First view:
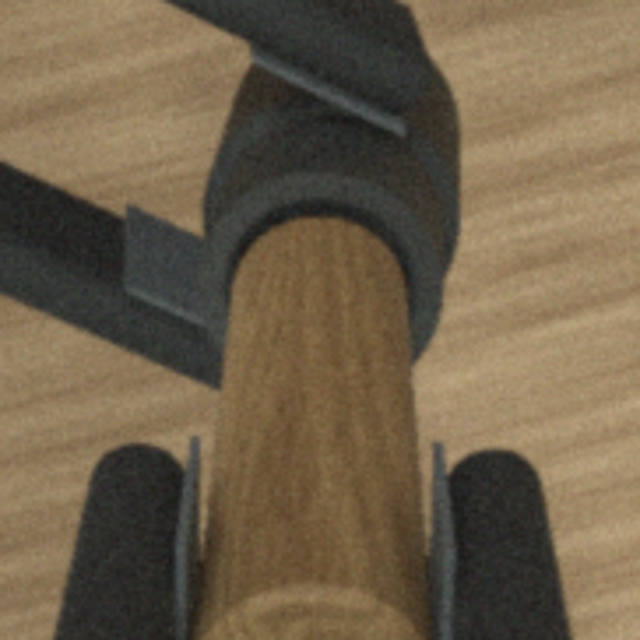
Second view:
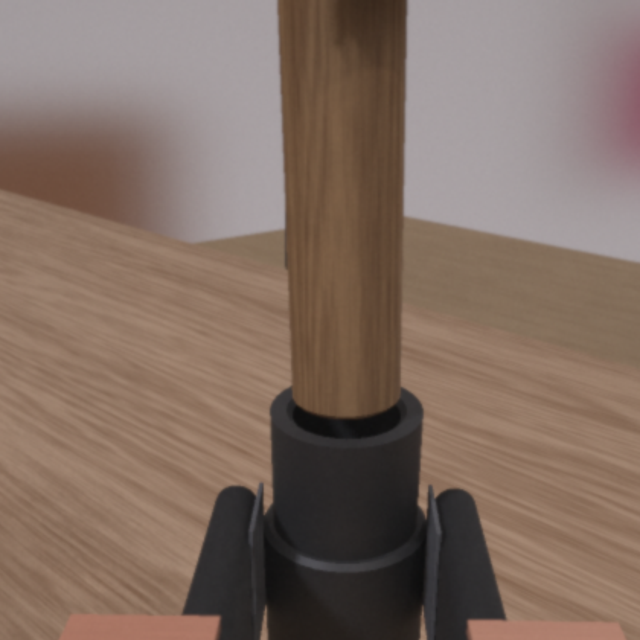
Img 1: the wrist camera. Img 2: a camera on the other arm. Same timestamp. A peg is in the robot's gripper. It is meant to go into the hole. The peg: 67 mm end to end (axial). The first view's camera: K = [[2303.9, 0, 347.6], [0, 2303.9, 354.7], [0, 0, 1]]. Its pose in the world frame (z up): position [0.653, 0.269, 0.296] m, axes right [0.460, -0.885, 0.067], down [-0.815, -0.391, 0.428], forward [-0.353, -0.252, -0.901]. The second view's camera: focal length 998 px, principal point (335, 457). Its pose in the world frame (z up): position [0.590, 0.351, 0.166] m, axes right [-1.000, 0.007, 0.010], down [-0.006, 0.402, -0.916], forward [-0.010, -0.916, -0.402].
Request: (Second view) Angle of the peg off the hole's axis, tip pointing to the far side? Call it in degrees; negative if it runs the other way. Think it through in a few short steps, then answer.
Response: Tip at (346, 397)
30 mm back along its center line: (344, 174)
If it were straight, that would be at (349, 176)
The difference has a component of 2.9 px to the far side
At about 2.24 px/mm, that's 2.9 / 2.24 = 1.3 mm
Its tail end leans asin(1.3 / 30) = 2° that way, so its tip points to the near side
Answer: -2
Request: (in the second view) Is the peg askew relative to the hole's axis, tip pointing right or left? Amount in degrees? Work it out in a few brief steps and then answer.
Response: Tip at (346, 397)
30 mm back along its center line: (344, 174)
If it were straight, that would be at (349, 176)
The difference has a component of 5.3 px left
At about 8.26 px/mm, that's 5.3 / 8.26 = 0.6 mm
Its tail end leans asin(0.6 / 30) = 1° that way, so its tip points right
Answer: Right, 1°
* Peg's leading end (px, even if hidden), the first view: (319, 296)
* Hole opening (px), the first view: (320, 290)
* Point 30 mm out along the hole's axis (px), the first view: (298, 432)
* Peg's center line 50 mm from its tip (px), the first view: (315, 569)
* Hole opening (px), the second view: (346, 409)
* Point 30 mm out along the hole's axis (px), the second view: (349, 191)
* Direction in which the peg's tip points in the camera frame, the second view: [0.01, 0.88, 0.48]
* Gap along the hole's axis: 1.8 mm
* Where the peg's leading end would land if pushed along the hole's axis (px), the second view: (346, 409)
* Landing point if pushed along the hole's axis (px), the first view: (320, 289)
